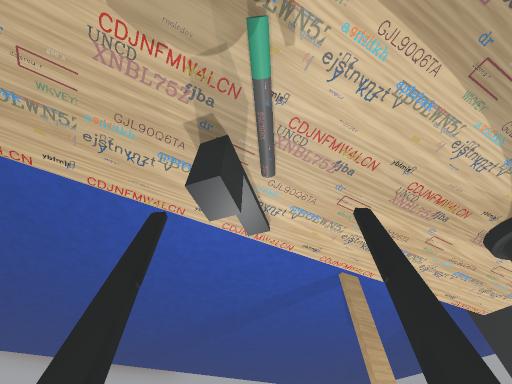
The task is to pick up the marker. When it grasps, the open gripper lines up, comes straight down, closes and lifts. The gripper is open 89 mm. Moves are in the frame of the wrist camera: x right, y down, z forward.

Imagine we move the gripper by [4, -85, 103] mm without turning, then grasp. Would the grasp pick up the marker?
Yes.

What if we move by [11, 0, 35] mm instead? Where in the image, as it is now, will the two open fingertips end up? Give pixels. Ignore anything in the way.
[206, 208] and [348, 205]
